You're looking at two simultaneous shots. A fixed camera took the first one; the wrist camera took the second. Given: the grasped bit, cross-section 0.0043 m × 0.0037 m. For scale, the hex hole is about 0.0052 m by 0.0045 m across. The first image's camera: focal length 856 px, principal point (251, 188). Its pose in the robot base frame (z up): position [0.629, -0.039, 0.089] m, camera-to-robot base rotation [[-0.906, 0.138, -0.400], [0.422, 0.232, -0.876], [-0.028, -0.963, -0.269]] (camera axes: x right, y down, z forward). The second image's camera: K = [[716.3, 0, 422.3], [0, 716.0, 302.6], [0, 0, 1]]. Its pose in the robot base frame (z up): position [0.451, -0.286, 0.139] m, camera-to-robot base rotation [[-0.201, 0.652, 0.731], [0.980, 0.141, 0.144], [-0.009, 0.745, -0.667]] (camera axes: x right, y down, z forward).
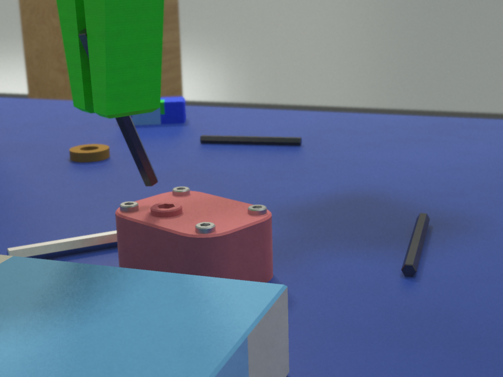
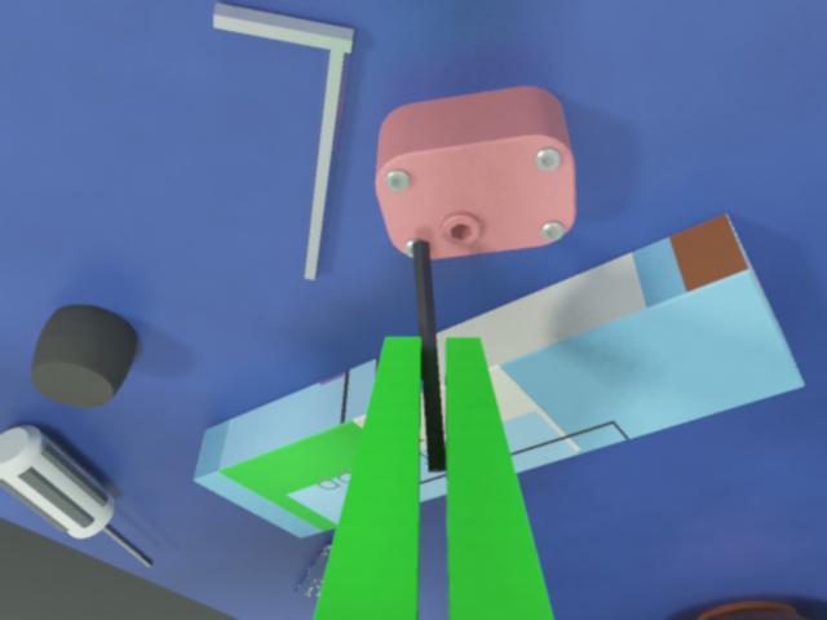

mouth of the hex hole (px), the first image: (166, 206)
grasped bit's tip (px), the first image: (151, 183)
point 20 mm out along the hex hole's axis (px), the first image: (162, 136)
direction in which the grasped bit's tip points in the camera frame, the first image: [0.29, 0.80, 0.53]
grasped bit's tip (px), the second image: (420, 243)
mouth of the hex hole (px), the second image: (461, 231)
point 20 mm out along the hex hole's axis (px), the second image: (463, 298)
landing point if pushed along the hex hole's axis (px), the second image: (420, 228)
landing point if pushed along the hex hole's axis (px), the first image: (152, 198)

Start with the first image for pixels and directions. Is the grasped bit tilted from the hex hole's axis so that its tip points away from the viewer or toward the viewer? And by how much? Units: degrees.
16° away

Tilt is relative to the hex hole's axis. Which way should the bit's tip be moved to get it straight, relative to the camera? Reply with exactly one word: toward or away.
toward

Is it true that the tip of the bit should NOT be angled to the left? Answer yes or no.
no

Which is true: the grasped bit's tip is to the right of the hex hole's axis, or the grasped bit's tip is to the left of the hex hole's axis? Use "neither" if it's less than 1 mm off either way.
left

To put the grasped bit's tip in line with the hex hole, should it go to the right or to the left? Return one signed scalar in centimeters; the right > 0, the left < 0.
0.37

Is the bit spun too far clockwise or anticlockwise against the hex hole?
clockwise

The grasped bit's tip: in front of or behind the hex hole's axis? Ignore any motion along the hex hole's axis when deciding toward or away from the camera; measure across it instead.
behind

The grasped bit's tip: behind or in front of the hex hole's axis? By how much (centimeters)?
0.82 cm behind

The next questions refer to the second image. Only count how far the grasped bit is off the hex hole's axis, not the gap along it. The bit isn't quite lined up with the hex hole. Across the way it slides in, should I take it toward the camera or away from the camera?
away

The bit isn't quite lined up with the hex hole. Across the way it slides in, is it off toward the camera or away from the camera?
toward
